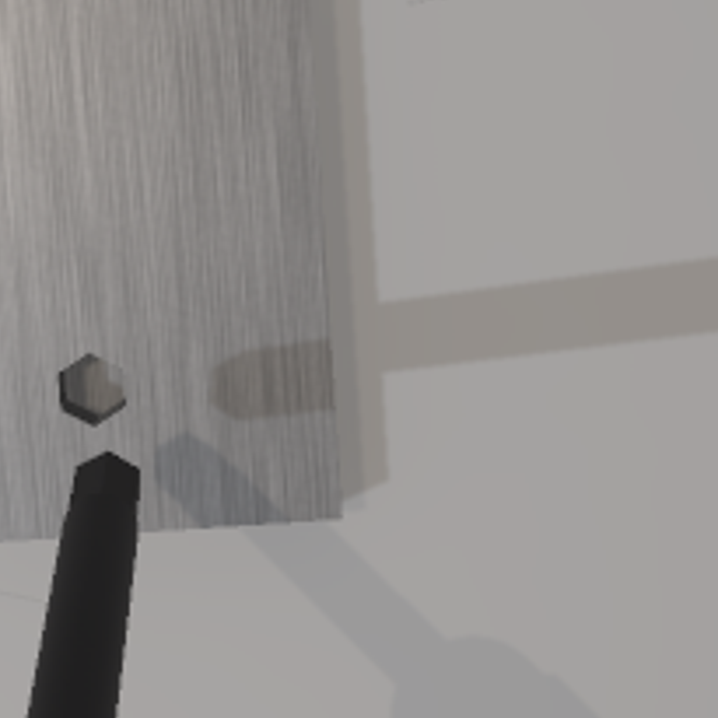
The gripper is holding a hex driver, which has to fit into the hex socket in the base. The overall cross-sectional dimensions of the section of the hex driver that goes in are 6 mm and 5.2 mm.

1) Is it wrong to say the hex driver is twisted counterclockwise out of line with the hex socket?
Yes
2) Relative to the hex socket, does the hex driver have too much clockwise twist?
Yes.
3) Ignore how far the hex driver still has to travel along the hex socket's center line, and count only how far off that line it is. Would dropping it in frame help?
No
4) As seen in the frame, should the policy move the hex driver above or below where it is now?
Above
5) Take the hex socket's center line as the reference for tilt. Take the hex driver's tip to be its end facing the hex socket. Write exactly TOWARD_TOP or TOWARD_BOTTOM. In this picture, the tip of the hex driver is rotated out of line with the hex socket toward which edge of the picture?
TOWARD_TOP
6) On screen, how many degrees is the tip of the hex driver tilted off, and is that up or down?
11°, up
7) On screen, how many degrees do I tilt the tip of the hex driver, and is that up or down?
11°, down
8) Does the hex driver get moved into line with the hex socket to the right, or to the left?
left
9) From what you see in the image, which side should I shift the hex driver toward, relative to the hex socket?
The left
